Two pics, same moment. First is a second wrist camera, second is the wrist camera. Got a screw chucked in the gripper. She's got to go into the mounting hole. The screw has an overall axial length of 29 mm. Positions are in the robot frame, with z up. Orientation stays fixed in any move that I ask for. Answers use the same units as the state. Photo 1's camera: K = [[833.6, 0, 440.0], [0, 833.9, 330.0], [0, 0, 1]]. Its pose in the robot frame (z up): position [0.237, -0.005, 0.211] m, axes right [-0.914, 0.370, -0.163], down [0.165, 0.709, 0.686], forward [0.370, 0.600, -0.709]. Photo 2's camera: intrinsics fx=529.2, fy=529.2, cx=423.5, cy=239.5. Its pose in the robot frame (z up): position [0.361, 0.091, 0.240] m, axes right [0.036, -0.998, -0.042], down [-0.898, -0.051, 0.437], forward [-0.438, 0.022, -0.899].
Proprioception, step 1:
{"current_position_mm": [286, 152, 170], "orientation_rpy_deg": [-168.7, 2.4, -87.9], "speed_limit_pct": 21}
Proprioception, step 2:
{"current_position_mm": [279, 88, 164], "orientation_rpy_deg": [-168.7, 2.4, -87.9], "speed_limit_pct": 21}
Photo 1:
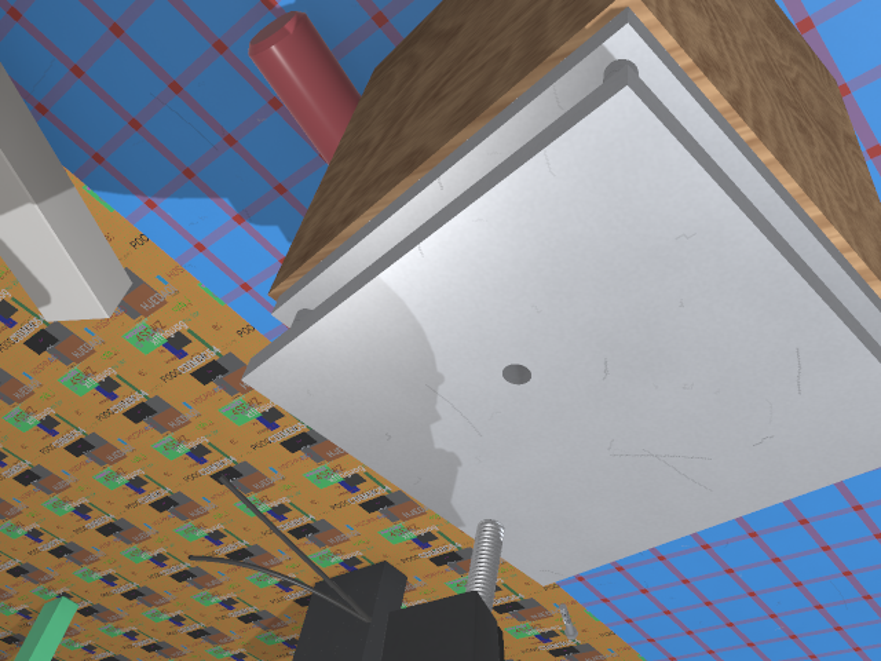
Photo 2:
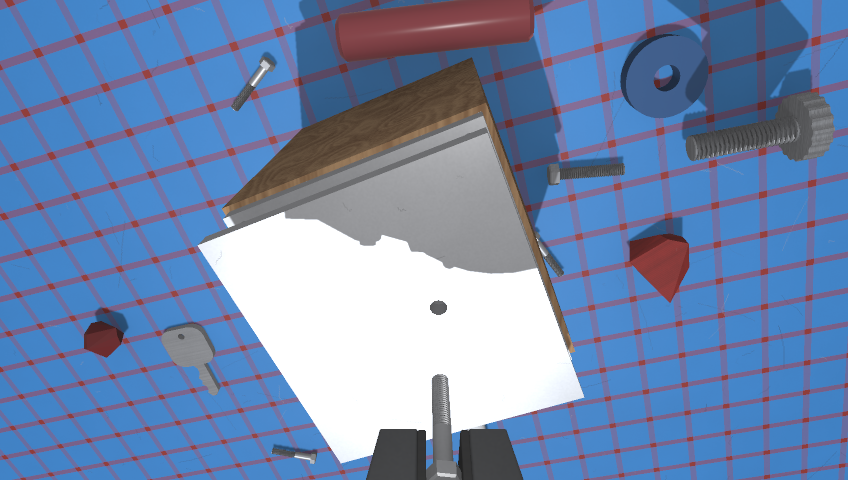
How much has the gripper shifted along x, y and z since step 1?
[-7, -64, -6]
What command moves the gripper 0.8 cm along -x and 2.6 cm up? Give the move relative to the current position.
[-8, 0, 26]
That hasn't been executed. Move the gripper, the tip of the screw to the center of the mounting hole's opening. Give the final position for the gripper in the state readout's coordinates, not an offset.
[279, 89, 133]
